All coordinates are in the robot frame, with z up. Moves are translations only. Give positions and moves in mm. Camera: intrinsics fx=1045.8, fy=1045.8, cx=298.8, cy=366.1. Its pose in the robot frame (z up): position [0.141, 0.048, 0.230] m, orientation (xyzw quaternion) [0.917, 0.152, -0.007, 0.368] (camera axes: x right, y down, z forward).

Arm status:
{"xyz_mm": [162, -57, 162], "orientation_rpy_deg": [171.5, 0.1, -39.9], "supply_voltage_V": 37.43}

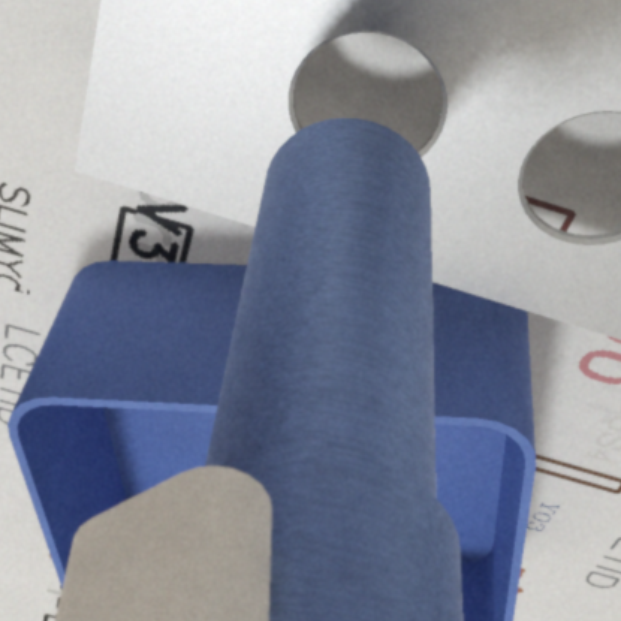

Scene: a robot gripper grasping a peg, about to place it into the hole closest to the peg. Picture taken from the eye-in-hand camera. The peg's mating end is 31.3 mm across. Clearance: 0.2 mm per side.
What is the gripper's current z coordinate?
162

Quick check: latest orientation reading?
[171.5, 0.1, -39.9]
